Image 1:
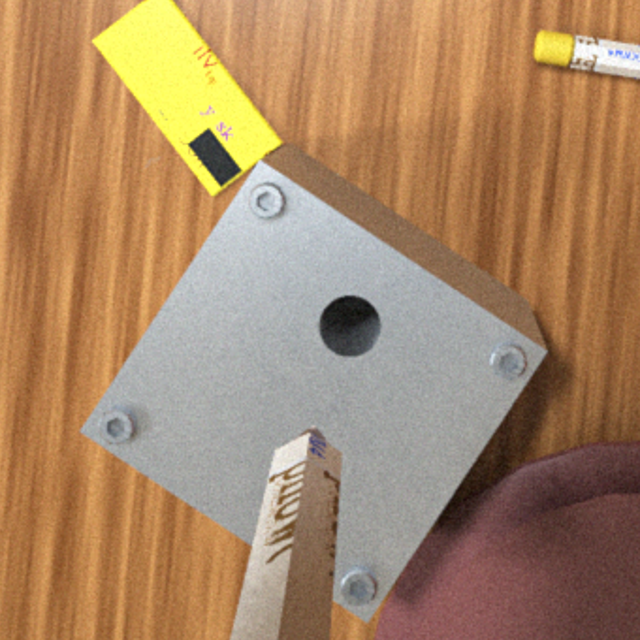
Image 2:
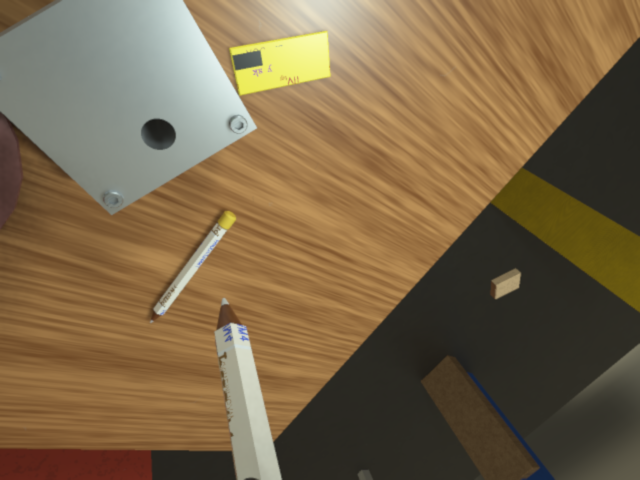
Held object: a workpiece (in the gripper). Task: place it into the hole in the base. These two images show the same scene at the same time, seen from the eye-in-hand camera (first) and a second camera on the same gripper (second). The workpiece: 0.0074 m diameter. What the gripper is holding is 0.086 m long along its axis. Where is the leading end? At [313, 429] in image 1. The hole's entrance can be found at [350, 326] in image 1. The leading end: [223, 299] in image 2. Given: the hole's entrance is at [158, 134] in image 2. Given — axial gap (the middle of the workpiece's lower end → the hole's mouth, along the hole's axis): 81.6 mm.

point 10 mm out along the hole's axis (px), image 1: [345, 341]
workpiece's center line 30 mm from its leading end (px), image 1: [290, 584]
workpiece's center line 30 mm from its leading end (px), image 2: [247, 424]
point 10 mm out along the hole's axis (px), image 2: [160, 145]
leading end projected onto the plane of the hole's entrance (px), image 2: [186, 154]
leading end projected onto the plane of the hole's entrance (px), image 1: [367, 265]
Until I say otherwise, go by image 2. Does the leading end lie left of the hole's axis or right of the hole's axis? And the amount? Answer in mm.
right, 8.4 mm
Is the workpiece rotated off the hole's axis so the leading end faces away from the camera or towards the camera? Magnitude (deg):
towards, 3°
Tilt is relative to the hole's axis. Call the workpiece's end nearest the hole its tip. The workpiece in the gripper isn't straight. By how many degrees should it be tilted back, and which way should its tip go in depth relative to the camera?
3°, tip away from the camera
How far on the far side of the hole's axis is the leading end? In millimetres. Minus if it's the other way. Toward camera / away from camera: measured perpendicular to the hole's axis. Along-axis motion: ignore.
8.8
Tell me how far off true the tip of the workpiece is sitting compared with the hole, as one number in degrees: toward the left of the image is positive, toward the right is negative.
-2°
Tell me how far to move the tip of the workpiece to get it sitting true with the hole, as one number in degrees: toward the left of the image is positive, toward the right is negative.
2°
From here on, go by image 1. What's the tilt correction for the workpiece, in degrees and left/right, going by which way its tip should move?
4° right
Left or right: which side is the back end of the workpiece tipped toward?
Right
